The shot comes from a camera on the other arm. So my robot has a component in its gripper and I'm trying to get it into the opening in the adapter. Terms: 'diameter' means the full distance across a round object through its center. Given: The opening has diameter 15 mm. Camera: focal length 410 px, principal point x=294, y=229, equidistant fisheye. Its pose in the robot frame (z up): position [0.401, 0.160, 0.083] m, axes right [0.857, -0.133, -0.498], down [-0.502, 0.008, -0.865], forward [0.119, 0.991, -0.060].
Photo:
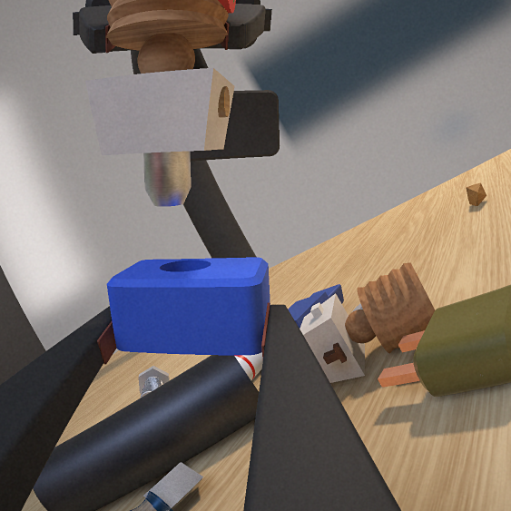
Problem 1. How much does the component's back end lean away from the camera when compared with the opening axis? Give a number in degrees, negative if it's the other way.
-4

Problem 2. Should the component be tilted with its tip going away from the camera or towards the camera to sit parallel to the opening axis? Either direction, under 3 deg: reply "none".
Towards

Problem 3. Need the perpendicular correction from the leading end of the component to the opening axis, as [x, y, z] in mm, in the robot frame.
[3.1, 0.1, -1.6]

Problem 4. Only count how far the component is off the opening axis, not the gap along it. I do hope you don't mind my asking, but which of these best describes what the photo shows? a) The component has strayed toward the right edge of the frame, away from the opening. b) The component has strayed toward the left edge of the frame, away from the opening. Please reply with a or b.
b

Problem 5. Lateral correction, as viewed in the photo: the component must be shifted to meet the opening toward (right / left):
Right

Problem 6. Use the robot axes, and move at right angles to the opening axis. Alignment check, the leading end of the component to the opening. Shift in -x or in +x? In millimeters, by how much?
+x, 3.1 mm

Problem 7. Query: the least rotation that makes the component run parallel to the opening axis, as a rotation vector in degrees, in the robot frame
[-4, -1, 2]

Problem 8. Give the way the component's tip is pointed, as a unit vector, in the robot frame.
[-0.46, 0.21, -0.86]
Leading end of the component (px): x=168, y=204
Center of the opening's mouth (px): x=185, y=265
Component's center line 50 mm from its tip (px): x=167, y=28
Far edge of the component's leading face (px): x=168, y=202
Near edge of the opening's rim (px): x=186, y=271
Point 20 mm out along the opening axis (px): x=180, y=195
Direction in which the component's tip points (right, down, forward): [0.00, 0.98, 0.21]
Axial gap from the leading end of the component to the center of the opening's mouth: 17.8 mm
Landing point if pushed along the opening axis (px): x=173, y=266
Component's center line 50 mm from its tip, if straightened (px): x=165, y=32
